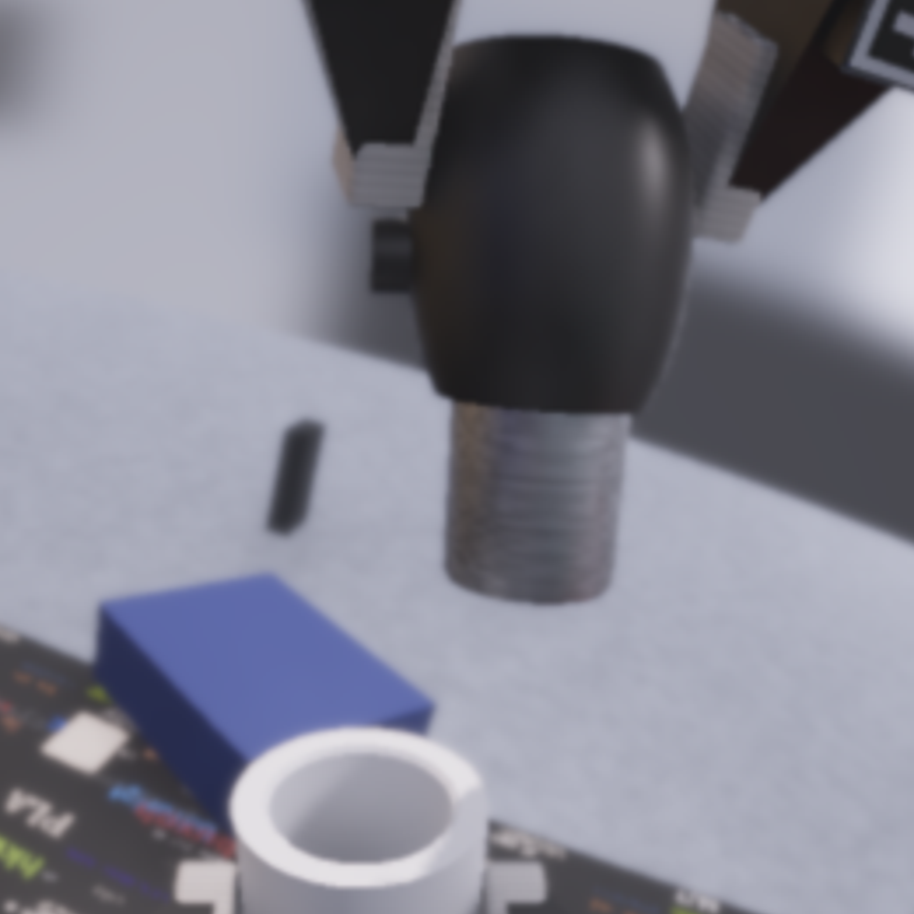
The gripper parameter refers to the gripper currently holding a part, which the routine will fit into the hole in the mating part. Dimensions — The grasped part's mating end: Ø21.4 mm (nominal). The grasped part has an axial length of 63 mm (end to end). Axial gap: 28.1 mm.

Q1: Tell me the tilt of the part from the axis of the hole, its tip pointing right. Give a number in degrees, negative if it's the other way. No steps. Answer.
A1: -1

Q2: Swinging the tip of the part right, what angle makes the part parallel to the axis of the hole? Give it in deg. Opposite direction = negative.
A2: 1

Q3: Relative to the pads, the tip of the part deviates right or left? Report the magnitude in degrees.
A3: 0°

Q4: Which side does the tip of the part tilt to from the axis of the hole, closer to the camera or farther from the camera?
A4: Closer

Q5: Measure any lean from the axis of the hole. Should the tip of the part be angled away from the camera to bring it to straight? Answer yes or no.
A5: yes

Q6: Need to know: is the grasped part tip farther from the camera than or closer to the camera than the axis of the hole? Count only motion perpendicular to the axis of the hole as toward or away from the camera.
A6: Farther

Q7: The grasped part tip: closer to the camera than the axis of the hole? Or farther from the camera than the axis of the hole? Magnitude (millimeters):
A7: 9.7 mm farther
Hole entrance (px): (360, 799)
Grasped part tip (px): (527, 578)
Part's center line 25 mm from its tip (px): (542, 375)
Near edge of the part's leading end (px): (533, 605)
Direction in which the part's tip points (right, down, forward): [-0.02, 0.93, 0.37]
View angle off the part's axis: 73°
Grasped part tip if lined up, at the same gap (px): (360, 604)
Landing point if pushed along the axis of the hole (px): (510, 764)
